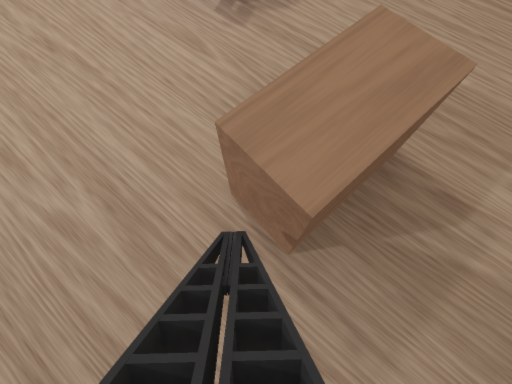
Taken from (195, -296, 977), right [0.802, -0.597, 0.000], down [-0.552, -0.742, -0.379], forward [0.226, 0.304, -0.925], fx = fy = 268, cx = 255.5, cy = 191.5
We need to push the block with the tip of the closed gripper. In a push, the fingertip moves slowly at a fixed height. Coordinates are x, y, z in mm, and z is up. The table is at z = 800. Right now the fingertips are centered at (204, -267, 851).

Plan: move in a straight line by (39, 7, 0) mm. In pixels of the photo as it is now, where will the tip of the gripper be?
(288, 181)

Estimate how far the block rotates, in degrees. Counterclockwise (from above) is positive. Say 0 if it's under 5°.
0

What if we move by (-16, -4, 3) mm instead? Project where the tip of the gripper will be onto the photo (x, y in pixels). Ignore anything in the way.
(209, 262)

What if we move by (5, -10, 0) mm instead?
(255, 246)

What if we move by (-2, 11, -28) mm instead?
(224, 234)

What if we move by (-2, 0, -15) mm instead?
(232, 244)

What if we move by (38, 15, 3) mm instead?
(277, 167)

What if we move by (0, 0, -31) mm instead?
(237, 247)

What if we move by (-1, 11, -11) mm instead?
(222, 226)
